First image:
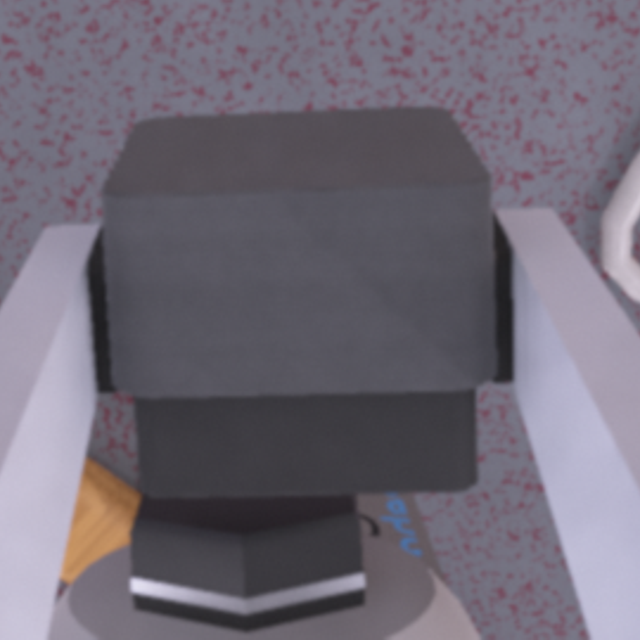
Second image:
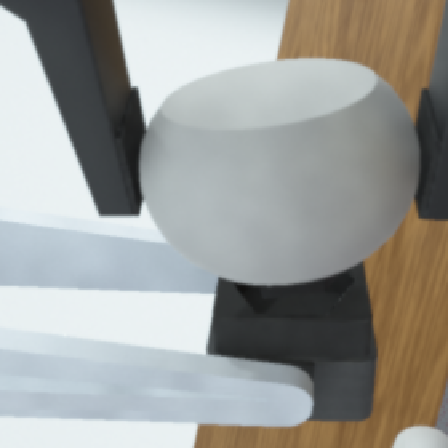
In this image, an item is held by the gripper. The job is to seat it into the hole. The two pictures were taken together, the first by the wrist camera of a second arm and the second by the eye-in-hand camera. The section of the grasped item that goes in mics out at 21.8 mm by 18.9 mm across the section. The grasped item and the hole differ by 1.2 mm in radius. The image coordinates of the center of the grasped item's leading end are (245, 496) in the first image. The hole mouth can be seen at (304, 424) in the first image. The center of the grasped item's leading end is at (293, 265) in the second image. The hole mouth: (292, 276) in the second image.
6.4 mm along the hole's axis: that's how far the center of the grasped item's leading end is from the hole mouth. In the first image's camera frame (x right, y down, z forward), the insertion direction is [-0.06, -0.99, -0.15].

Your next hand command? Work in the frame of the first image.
Tilt the item's tail end 8 degrees further from the camera, pivoting on its leading end. Shift the item 5 mm to the right. Then slide it straight in.
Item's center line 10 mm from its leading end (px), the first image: (251, 613)
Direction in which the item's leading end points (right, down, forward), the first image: [-0.05, -1.00, -0.02]
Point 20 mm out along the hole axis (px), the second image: (293, 187)
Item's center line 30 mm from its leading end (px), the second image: (271, 114)
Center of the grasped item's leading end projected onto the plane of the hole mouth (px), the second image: (293, 293)
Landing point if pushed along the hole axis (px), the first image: (242, 424)
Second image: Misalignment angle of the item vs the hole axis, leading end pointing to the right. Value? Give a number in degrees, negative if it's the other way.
8
